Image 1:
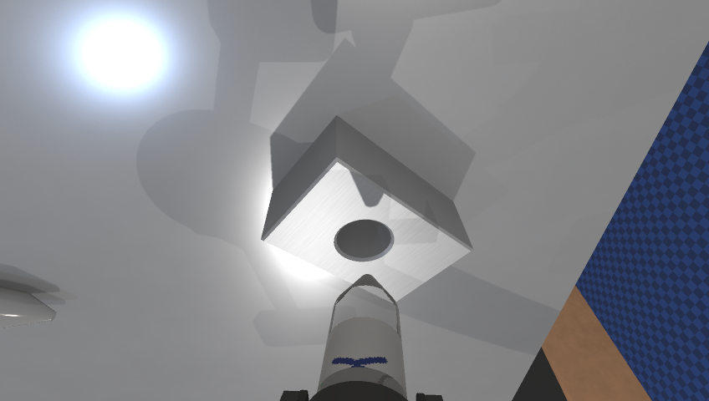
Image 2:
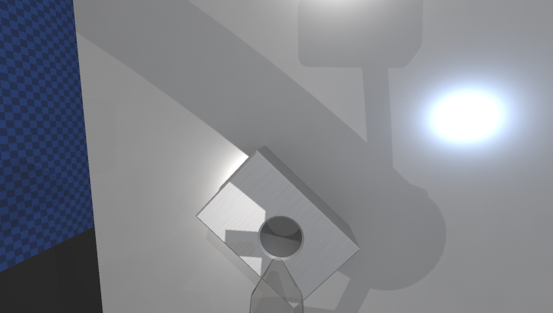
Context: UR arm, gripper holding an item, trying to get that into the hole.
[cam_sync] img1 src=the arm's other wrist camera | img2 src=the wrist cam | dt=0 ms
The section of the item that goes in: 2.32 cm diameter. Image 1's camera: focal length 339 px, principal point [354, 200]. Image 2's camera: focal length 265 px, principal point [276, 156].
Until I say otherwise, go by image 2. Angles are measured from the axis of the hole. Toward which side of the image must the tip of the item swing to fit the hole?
Right
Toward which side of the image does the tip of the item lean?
Left
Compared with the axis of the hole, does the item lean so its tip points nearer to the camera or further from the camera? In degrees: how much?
18° nearer
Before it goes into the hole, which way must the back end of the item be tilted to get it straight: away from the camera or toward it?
The back end must be tilted 18° toward the camera.
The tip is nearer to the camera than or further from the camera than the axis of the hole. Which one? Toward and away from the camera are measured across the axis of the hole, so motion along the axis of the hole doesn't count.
further
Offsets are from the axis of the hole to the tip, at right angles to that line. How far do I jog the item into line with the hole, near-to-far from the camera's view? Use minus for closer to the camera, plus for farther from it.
-2.0 mm
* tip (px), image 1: [367, 280]
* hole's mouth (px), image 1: [364, 241]
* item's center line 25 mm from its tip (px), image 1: [365, 321]
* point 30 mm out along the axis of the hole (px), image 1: [368, 296]
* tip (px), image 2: [277, 261]
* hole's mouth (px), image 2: [280, 238]
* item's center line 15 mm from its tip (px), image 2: [276, 287]
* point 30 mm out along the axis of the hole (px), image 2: [275, 264]
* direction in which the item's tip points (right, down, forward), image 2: [0.01, -0.44, 0.90]
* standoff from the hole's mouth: 23.7 mm
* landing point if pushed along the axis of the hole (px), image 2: [280, 241]
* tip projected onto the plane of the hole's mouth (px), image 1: [363, 238]
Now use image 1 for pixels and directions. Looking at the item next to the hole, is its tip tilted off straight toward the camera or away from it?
Its tip is tilted off away from the camera.
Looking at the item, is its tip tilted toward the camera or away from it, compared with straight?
away
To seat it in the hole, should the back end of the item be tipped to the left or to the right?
right
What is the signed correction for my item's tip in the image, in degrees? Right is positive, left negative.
-4°
